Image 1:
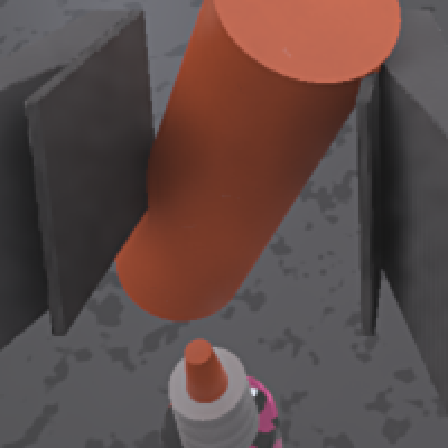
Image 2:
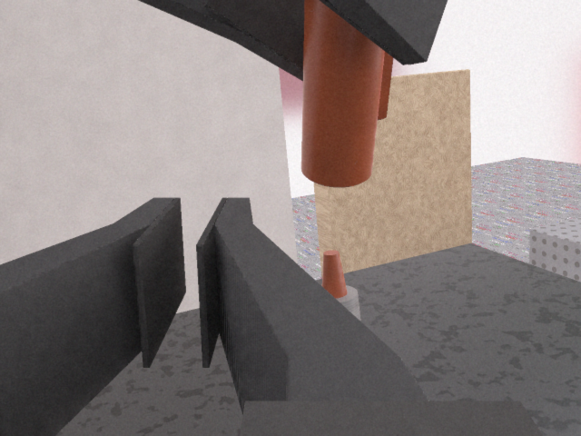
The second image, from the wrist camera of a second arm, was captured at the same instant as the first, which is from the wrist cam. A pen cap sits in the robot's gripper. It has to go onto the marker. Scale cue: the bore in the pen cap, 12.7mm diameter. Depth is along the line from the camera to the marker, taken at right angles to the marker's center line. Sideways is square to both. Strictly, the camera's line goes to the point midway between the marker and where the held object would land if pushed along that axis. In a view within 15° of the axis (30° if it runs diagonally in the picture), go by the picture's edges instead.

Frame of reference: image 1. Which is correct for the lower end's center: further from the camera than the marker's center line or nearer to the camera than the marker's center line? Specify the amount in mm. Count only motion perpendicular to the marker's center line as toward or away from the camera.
further, 3 mm
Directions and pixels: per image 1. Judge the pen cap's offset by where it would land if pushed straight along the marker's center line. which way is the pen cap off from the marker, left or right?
right
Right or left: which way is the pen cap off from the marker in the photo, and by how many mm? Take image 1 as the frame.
Right, 1 mm
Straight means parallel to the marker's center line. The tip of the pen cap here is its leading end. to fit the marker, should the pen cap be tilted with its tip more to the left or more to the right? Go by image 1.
right
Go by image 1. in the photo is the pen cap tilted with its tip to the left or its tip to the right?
left
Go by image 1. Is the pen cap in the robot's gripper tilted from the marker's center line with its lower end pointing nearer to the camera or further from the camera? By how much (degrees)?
further, 13.7°
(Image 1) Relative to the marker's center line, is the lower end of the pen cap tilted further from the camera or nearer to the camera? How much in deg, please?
further, 13.7°
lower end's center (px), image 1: (181, 259)
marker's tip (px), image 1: (198, 351)
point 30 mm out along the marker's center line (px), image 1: (161, 227)
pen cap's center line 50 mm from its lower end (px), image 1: (296, 26)
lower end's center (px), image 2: (336, 170)
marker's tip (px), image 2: (331, 252)
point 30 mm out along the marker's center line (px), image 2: (319, 113)
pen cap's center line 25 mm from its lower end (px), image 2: (343, 52)
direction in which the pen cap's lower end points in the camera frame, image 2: [-0.01, 0.83, 0.56]
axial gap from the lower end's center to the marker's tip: 18 mm
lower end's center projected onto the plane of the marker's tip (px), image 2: (342, 248)
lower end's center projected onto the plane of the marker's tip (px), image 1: (201, 328)
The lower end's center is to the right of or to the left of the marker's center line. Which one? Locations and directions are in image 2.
right
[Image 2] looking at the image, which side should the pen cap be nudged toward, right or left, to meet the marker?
left
